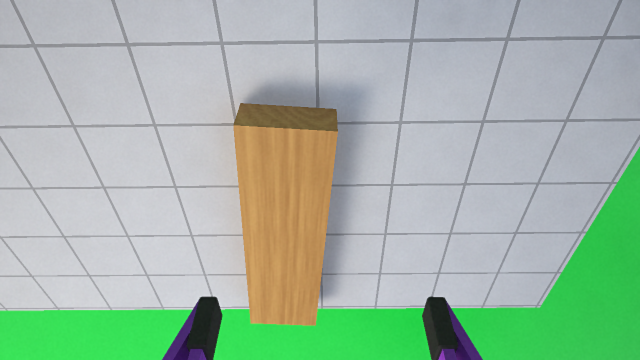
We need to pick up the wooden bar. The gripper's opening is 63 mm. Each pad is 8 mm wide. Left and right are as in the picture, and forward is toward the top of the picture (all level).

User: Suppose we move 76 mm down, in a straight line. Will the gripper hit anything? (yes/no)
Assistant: yes
